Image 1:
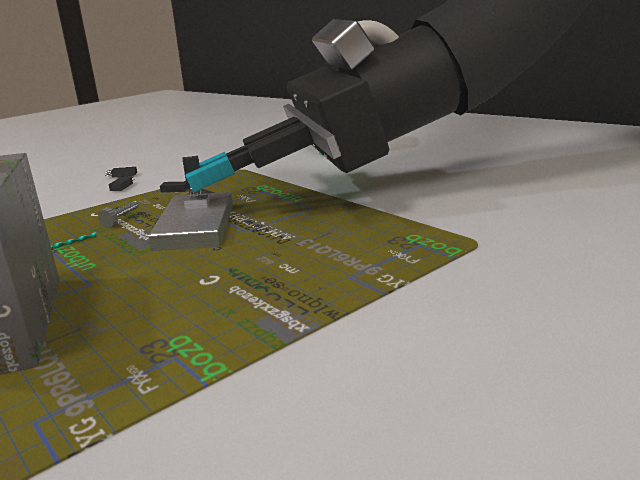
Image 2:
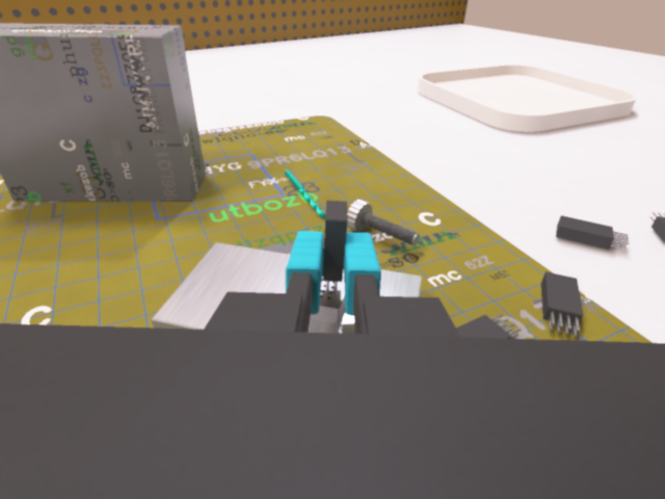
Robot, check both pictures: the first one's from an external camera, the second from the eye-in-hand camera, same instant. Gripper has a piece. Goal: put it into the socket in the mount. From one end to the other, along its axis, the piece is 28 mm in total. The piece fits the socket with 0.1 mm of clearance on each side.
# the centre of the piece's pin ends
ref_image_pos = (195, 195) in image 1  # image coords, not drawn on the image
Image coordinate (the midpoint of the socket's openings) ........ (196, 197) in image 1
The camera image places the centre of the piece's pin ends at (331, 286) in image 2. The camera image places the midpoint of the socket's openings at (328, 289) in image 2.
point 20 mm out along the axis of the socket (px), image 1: (192, 170)
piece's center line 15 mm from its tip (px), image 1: (192, 175)
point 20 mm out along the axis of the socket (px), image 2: (329, 237)
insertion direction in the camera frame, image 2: [-0.01, 0.82, 0.57]
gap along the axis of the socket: 0.12 cm
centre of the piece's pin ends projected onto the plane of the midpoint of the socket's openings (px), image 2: (331, 289)
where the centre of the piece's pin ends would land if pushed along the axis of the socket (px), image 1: (196, 197)
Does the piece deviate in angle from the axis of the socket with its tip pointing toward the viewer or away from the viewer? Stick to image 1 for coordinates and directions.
toward
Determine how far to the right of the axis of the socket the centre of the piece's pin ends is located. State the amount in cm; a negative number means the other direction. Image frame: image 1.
-0.01
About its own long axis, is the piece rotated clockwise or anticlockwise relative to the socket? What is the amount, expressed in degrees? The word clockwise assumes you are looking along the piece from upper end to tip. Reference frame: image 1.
13° anticlockwise
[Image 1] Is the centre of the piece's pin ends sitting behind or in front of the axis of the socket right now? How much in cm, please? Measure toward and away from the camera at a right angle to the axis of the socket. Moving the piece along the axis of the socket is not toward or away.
0.11 cm behind
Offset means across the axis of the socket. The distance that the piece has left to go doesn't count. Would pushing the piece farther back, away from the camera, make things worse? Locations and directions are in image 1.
Yes
